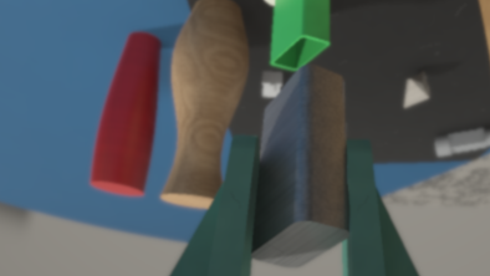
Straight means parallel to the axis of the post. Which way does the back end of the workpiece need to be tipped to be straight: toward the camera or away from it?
The back end needs to be tipped away from the camera.

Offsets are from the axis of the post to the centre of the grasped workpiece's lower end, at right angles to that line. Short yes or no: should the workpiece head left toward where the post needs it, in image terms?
Yes

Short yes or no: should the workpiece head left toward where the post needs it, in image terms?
Yes

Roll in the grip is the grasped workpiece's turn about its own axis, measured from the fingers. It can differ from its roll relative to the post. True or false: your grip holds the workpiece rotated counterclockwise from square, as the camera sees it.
False

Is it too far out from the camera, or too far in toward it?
Too far in toward the camera, 2.3 mm.
